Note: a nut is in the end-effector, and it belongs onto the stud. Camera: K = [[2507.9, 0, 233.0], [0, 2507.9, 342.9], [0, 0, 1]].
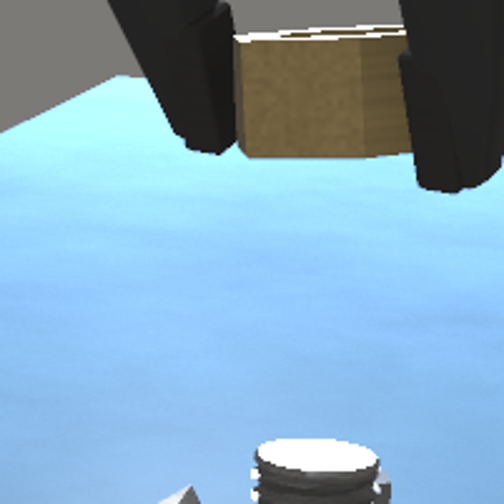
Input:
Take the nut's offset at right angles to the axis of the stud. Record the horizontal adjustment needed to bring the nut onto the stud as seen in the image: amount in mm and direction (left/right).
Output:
1.5 mm left
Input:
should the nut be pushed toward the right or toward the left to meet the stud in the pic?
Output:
toward the left
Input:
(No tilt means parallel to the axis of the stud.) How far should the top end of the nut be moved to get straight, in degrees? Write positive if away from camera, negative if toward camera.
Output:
-3°
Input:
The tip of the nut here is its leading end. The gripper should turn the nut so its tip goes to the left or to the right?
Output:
So the tip goes to the left.
